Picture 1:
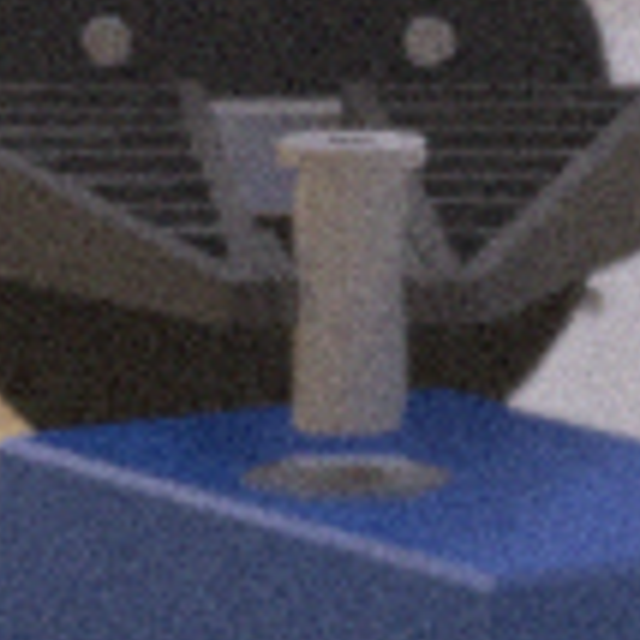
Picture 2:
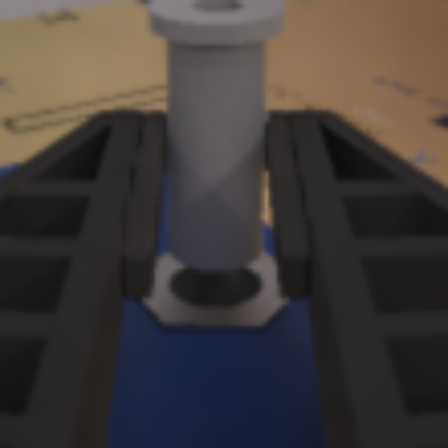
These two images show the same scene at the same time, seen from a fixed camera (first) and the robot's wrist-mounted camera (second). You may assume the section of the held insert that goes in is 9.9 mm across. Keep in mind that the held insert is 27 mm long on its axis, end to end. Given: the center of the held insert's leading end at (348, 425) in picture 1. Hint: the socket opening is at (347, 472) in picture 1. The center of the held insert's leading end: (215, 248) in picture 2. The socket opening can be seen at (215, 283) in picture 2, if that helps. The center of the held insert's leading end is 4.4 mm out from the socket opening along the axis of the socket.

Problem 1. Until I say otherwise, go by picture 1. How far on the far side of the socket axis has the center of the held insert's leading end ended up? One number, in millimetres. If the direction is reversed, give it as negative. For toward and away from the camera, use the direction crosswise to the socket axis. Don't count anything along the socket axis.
0.0
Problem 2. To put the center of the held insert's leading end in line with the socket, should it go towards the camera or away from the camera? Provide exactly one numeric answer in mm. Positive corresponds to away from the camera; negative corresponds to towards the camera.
0.0
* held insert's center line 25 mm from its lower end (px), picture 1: (352, 156)
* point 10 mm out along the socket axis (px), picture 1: (349, 365)
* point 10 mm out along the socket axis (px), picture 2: (215, 200)
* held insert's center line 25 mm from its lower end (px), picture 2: (216, 20)
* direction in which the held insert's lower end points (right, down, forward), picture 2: [0.00, 0.98, 0.22]
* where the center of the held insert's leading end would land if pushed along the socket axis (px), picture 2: (215, 283)
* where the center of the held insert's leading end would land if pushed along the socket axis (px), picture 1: (347, 472)
